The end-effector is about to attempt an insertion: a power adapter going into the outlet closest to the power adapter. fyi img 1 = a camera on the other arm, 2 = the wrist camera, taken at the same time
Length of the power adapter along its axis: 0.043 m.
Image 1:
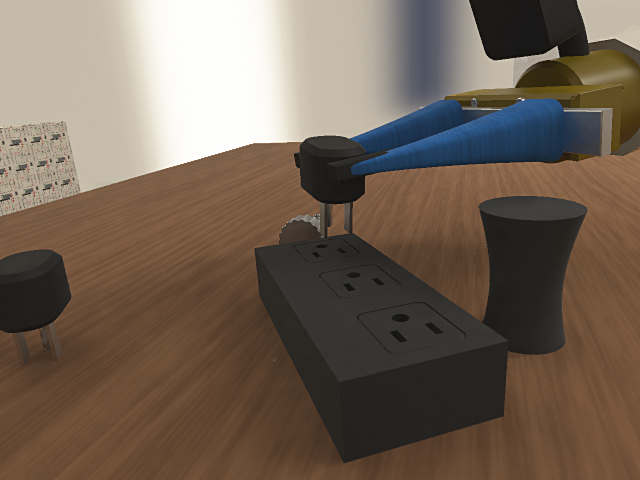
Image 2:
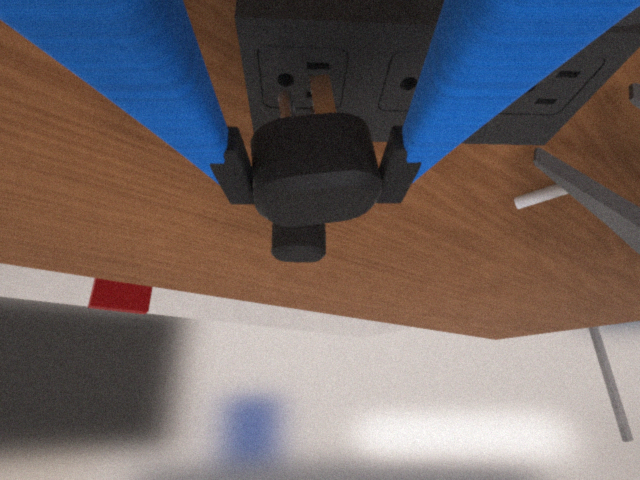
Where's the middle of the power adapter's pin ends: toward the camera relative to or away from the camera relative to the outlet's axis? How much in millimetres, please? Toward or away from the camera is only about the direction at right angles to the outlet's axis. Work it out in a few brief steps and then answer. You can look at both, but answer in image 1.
Image 1: tip at [332, 229], outlet at [325, 249]
Image 2: tip at [303, 93], outlet at [302, 80]
Let g be the gap along the axis, d the offset away from image 1's camera, and s the offset to the right in image 1
s ≈ 3.7 mm
In image 1 it looks 9.5 mm out along the axis: 0.95 g + 0.32 d = 9.5
In image 2 it looks 0.2 mm across the axis (right is positive): -0.95 d + 0.32 s = 0.2
Solving: g = 9.7 mm, d = 1.0 mm
=> away, 1.0 mm

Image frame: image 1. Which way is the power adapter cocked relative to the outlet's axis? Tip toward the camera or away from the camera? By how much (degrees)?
away, 6 deg

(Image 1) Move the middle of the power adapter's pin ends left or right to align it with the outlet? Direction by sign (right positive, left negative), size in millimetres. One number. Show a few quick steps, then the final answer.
Tip at [332, 229], outlet at [325, 249]
Gap along the axis ≈ 9.7 mm
Pushed straight in, it lands at [333, 248]
Its miss has a component of 7.5 px right
Scale that way ≈ 2.02 px/mm
Offset = 7.5 / 2.02 = 3.7 mm
=> -3.7

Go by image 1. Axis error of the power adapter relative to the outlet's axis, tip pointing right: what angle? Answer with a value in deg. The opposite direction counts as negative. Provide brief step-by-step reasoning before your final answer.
Tip at [332, 229]
30 mm back along its center line: [332, 170]
If it were straight, that would be at [328, 168]
The difference has a component of 3.2 px right
At about 2.14 px/mm, that's 3.2 / 2.14 = 1.5 mm
Its tail end leans asin(1.5 / 30) = 3° that way, so its tip points left
=> -3
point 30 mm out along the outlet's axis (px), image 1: [322, 190]
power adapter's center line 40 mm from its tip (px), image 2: [318, 198]
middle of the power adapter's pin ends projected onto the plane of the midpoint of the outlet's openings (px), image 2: [303, 71]
